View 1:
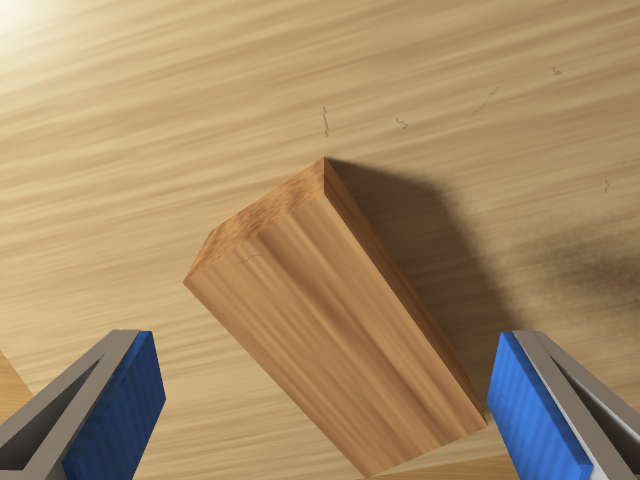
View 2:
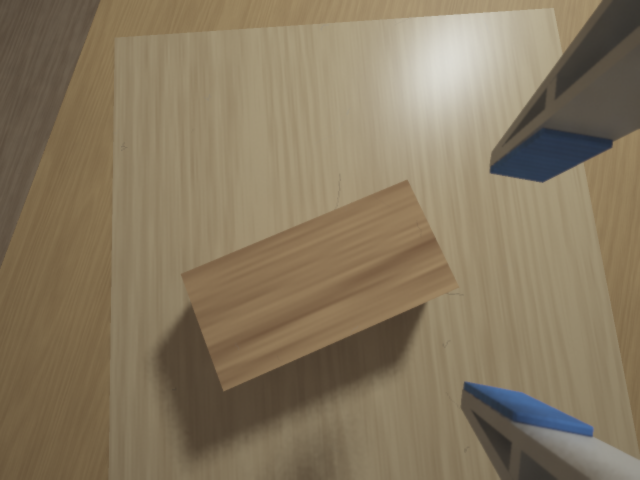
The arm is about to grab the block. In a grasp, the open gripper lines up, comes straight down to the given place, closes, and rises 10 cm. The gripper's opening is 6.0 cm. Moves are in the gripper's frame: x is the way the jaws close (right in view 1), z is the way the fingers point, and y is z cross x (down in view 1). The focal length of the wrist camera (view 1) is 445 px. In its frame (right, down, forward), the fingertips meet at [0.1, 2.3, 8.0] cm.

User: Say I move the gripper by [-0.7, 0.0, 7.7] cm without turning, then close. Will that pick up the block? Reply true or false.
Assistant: false
